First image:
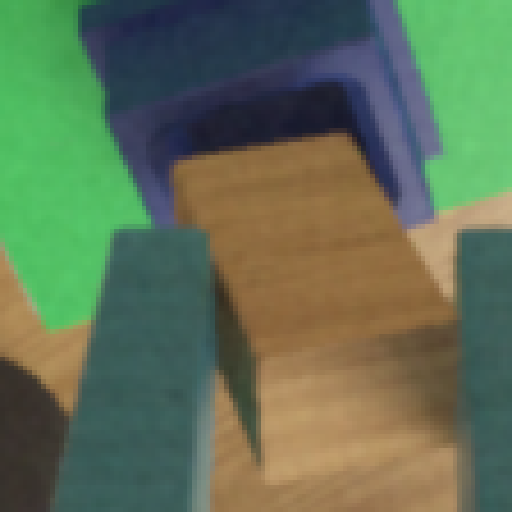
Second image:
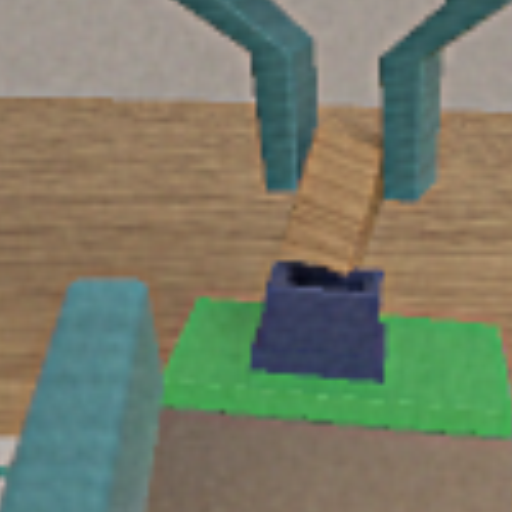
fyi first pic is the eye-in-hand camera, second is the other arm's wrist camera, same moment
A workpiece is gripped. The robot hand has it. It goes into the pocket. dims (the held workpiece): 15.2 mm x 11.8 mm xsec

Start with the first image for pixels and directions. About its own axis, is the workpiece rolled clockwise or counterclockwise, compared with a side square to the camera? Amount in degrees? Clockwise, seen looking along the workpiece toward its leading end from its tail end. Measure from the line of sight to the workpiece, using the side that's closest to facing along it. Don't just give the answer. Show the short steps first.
Across its leading end, its midline runs from [175, 223] to [350, 192]
Square to the camera, that would run from [182, 248] to [345, 166]
So it's rolled about 20° clockwise
Answer: Clockwise, 20°

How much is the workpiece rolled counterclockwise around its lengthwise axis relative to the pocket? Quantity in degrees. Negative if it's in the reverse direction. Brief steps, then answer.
Across its leading end, its midline runs from [175, 223] to [350, 192]
Matched to the pocket, that would run from [180, 244] to [346, 170]
So it's rolled about 17° clockwise
Answer: -17

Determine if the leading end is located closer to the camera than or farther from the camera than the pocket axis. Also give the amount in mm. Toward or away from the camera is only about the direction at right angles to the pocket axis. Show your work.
The first image: leading end at [263, 207], pocket at [275, 173]
The second image: leading end at [321, 255], pocket at [326, 277]
Let g be the gap along the axis, d the offset away from the first image's camera, and s the offset to the right in the first image
s ≈ -1.3 mm
In the first image it looks 2.7 mm out along the axis: 0.56 g + 0.83 d + 0.01 s = 2.7
In the second image it looks 4.4 mm out along the axis: 0.96 g - 0.27 d - 0.07 s = 4.4
Solving: g = 4.5 mm, d = 0.2 mm
Answer: Farther, 0.2 mm

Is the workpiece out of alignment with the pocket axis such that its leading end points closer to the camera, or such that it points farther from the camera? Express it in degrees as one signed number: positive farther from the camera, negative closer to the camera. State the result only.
1

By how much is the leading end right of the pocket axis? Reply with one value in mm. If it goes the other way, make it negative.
-1.3

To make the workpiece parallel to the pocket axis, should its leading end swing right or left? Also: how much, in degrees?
Right, 12°

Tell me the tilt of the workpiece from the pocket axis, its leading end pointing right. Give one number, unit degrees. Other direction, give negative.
-12
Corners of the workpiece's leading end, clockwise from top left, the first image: [170, 162], [350, 132], [351, 249], [179, 281]
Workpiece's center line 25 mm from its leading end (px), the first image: [354, 386]
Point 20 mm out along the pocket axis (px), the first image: [292, 318]
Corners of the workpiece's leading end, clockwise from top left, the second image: [278, 248], [299, 237], [363, 263], [345, 275]
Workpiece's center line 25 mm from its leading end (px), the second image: [356, 143]
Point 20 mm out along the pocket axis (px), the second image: [334, 184]
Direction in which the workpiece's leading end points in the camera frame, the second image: [-0.31, 0.90, 0.30]
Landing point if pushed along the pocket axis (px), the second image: [320, 276]
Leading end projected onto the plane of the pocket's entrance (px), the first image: [260, 177]

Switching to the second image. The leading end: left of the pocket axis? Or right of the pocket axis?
Left

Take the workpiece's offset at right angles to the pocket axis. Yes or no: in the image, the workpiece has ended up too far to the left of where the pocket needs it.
Yes
